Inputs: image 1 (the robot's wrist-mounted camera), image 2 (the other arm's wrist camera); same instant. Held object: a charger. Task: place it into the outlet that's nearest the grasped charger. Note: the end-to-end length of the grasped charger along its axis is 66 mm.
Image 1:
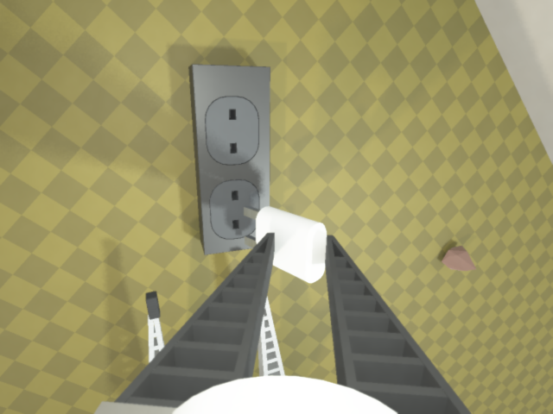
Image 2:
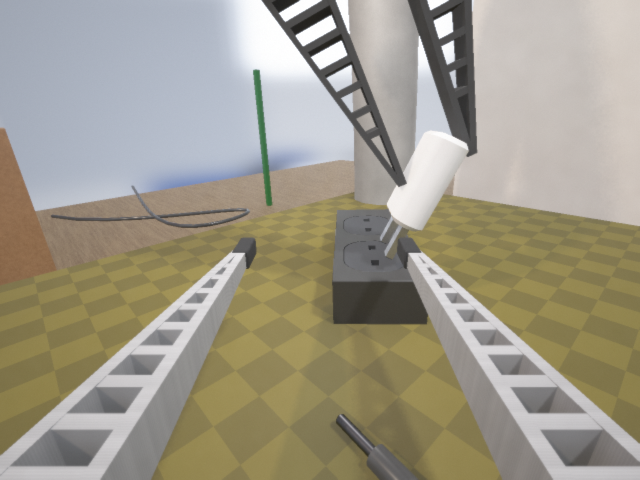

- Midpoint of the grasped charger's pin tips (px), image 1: (245, 224)
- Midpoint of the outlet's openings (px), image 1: (235, 210)
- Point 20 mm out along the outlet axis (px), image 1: (241, 219)
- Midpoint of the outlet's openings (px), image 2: (373, 254)
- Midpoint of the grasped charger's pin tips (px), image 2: (385, 248)
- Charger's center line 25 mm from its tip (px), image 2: (407, 209)
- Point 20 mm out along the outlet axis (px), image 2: (374, 222)
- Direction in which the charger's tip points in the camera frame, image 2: [-0.41, 0.85, 0.34]
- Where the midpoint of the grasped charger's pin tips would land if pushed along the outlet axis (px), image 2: (384, 261)
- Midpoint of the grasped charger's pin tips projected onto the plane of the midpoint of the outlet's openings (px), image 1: (243, 221)
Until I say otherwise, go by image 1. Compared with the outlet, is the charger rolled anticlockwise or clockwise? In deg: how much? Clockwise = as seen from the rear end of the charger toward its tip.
0°
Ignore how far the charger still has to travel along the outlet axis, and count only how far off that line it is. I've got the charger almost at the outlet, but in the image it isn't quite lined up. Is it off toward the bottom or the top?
bottom
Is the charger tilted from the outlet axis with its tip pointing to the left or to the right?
Left
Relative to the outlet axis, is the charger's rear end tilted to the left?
No
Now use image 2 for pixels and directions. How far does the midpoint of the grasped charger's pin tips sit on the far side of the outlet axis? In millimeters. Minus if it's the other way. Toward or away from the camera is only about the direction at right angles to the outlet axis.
-8.4
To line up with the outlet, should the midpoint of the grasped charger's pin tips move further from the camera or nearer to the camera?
Further
